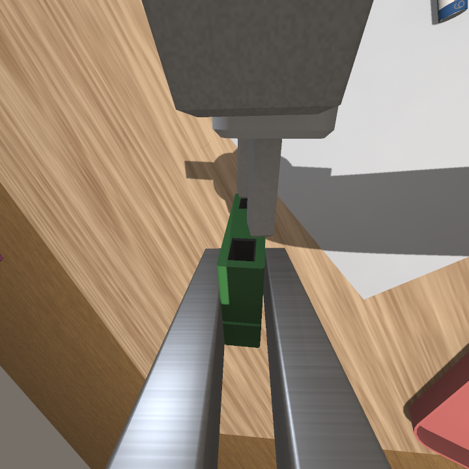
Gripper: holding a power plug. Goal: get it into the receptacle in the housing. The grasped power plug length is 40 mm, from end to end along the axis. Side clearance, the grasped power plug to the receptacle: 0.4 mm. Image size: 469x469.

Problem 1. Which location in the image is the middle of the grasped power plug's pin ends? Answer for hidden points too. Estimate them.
[251, 209]
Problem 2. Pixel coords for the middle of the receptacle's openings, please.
[246, 222]
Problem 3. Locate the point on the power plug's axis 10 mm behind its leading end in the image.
[252, 164]
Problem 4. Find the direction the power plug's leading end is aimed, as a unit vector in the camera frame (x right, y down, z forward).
[-0.01, 0.89, 0.46]
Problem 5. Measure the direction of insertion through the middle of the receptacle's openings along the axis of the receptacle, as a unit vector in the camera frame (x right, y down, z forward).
[0.02, 0.82, 0.58]
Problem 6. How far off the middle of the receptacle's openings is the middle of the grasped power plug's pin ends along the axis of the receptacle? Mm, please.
6 mm
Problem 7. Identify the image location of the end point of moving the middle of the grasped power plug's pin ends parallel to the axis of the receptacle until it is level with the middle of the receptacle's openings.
[250, 230]
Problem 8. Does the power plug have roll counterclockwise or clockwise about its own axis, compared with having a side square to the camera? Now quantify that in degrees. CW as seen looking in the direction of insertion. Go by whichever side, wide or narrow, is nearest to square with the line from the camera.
9° counterclockwise
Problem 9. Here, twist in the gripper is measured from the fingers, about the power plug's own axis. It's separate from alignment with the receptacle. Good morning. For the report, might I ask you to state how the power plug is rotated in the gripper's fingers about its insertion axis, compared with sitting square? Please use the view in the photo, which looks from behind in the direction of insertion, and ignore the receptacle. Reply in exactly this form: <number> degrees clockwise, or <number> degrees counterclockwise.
11 degrees counterclockwise
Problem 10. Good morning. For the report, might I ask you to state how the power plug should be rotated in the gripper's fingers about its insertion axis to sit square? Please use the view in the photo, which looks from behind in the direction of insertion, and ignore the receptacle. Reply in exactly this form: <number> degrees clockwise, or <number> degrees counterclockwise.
11 degrees clockwise
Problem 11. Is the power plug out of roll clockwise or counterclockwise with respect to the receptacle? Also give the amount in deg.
11° counterclockwise
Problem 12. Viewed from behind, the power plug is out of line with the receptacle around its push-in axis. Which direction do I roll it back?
Clockwise
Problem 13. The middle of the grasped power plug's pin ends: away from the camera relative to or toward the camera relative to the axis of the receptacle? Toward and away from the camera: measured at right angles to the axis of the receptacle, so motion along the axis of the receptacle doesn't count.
Toward
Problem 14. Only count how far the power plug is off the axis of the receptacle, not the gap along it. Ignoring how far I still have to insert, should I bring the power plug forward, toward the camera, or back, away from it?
I should bring it back.
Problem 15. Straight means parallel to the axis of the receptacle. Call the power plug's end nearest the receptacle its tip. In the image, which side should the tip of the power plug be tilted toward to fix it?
Right
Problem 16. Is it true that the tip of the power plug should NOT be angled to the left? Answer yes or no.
yes
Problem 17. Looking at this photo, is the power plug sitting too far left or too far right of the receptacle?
It's sitting too far right.
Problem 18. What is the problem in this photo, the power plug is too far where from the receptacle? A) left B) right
B
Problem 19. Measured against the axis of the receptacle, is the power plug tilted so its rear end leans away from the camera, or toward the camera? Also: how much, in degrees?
8° away
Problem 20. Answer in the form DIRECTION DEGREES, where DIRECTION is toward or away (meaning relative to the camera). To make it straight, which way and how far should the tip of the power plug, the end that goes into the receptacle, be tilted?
away 8
